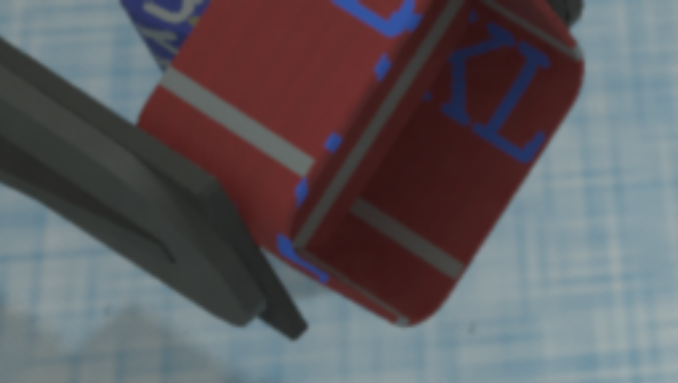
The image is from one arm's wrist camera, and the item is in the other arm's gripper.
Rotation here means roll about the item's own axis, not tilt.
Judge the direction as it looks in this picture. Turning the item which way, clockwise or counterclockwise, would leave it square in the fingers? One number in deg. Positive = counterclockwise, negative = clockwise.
-20.9

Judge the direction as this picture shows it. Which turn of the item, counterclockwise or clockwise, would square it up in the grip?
Clockwise

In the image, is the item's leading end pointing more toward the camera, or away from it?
Toward

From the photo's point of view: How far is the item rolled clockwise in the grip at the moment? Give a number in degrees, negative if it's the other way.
-20.9
